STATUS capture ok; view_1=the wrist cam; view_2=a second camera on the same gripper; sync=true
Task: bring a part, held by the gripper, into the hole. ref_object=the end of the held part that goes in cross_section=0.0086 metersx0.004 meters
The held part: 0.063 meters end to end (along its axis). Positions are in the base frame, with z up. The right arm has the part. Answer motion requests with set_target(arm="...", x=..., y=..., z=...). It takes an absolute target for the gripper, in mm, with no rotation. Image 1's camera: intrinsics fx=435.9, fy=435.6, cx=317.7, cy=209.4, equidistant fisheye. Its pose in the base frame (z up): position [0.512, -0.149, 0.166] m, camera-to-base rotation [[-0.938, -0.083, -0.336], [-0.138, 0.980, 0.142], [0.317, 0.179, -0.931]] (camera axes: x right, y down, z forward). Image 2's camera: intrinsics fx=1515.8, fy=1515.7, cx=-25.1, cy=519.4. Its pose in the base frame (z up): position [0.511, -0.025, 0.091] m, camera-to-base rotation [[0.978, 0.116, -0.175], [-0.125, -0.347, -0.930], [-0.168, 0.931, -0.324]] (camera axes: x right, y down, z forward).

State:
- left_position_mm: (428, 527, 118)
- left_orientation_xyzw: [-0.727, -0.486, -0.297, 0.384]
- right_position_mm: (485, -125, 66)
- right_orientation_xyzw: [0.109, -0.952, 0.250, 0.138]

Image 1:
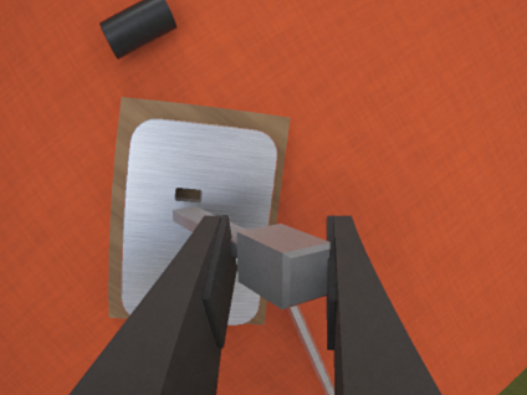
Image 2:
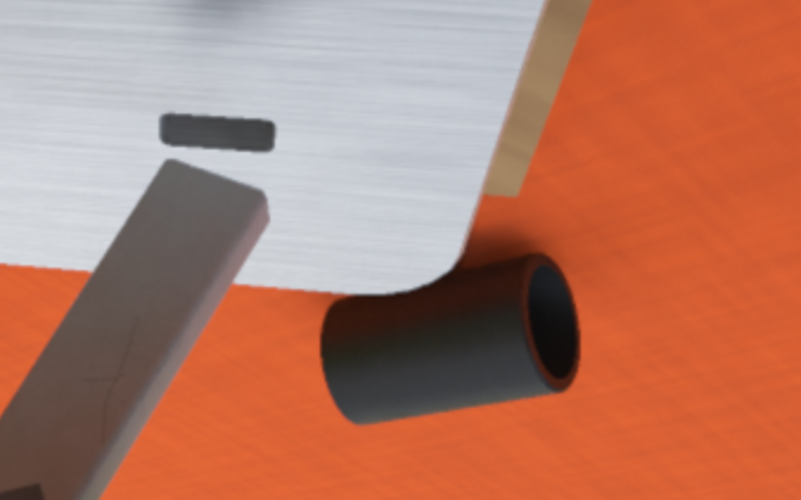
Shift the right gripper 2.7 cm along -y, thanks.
set_target(arm="right", x=485, y=-152, z=66)
